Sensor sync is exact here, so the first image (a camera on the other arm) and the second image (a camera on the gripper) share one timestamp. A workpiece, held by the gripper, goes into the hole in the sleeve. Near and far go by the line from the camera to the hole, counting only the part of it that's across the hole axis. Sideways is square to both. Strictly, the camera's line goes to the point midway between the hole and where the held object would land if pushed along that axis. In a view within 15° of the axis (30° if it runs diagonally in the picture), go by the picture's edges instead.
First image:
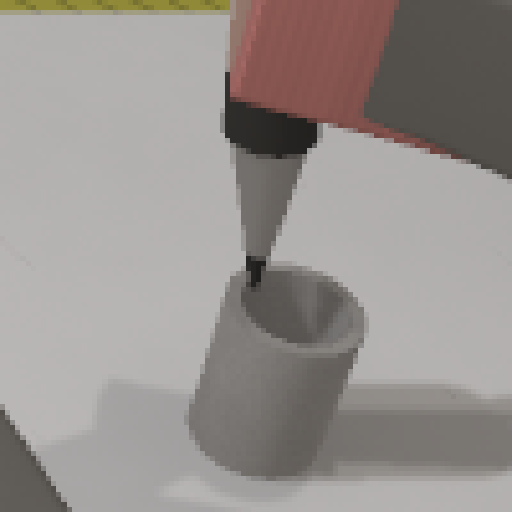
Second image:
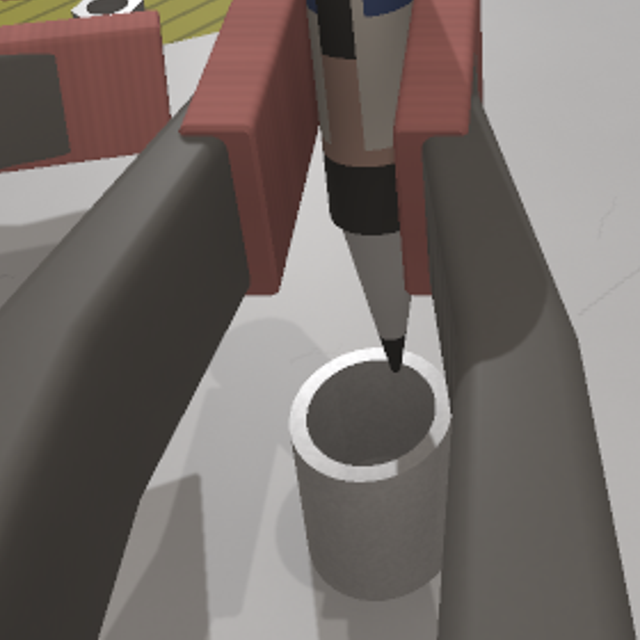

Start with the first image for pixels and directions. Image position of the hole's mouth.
[297, 307]

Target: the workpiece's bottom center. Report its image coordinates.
[253, 286]

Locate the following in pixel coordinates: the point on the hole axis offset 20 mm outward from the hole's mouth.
[331, 201]

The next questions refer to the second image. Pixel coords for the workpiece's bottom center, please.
[396, 369]

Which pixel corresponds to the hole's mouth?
[371, 410]

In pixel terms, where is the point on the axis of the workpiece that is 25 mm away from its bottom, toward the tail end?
[382, 226]

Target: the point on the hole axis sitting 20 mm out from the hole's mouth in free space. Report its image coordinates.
[360, 309]

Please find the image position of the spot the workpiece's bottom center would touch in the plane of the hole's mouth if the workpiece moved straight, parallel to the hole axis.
[396, 370]

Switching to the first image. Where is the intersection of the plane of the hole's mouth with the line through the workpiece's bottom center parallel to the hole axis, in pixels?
[253, 287]

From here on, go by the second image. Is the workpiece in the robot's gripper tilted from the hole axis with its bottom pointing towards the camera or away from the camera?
Towards

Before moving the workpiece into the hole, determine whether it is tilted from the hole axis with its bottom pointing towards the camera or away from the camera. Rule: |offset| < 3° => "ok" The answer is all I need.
Towards

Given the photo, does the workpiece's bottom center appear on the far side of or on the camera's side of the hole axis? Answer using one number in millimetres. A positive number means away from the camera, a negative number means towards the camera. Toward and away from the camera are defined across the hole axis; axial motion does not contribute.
6.6

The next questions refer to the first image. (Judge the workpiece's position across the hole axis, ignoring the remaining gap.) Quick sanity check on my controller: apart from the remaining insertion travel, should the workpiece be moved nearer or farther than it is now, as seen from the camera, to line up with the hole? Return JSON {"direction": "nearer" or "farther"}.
{"direction": "nearer"}

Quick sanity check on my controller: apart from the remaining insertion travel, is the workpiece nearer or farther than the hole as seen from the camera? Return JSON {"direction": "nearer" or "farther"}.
{"direction": "farther"}
